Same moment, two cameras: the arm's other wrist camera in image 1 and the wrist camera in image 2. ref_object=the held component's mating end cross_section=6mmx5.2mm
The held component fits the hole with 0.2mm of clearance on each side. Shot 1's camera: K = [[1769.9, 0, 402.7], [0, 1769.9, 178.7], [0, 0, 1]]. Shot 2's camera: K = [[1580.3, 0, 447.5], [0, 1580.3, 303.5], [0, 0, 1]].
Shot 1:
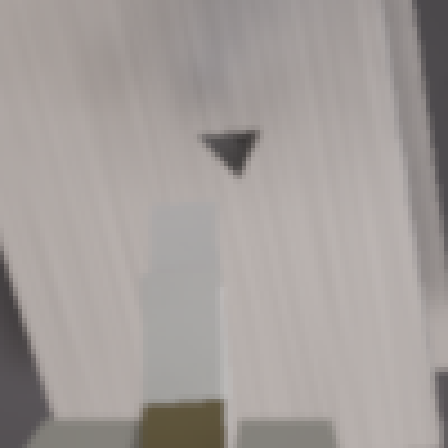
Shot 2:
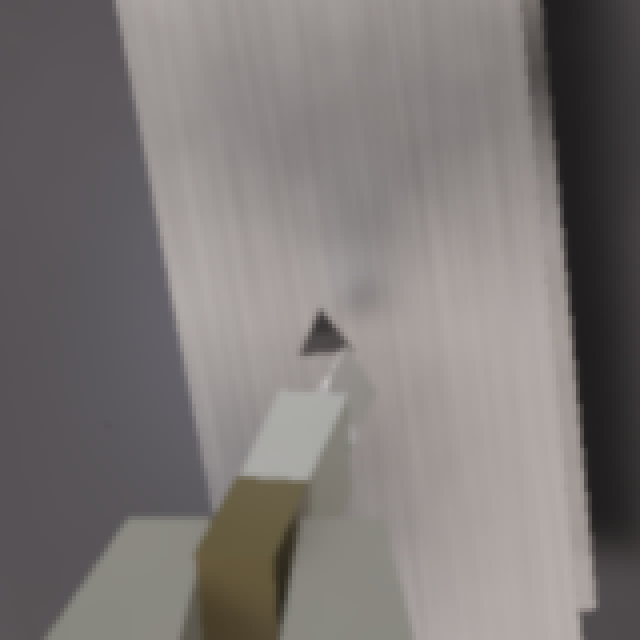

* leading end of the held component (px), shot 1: [185, 217]
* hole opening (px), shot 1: [232, 148]
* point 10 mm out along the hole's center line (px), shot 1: [223, 208]
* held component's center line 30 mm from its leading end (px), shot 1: [188, 433]
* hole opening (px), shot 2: [324, 338]
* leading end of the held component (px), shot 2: [348, 373]
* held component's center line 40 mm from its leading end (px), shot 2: [252, 579]
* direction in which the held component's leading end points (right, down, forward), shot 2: [0.14, -0.38, 0.91]
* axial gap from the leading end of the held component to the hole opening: 10.7 mm
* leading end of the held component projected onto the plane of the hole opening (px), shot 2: [356, 334]
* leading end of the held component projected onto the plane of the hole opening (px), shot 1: [196, 153]
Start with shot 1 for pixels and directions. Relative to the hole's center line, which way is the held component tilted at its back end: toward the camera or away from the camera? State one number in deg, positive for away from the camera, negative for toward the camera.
-2
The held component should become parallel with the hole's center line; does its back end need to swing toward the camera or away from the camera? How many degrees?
away, 2 degrees
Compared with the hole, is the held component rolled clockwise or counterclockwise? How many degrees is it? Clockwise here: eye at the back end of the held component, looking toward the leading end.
clockwise, 6 degrees
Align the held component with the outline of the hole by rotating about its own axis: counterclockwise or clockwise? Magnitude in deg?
counterclockwise, 6 degrees
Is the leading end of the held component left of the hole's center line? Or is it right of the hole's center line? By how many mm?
left, 3.4 mm
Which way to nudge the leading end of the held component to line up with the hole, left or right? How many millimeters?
right, 3.4 mm
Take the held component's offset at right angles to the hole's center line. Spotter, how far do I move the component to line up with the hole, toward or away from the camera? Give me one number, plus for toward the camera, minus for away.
+1.2 mm
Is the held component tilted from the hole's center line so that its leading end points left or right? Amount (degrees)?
left, 6 degrees
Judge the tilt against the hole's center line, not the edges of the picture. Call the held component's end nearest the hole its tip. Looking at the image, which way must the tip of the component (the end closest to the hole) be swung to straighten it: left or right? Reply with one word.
right
